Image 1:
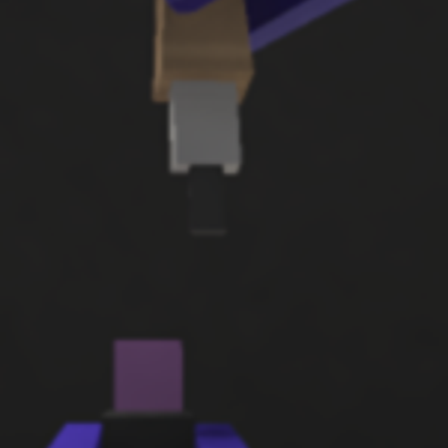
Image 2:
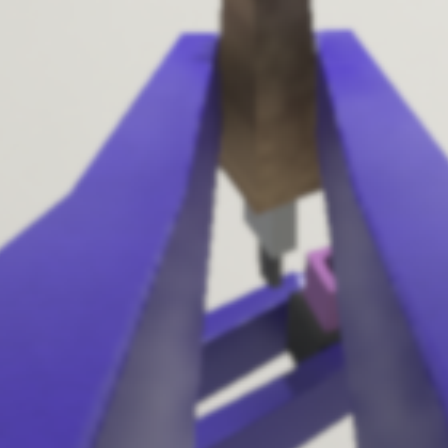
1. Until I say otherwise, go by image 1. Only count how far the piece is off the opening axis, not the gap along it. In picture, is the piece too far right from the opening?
Yes
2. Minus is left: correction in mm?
-7.3 mm
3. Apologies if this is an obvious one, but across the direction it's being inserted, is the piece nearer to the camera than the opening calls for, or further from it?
nearer
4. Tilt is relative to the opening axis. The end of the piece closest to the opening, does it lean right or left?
It leans right.
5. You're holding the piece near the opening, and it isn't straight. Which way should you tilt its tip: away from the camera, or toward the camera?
toward
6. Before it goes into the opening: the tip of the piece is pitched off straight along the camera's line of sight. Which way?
Away from the lens
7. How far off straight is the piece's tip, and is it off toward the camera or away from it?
2°, away from the camera
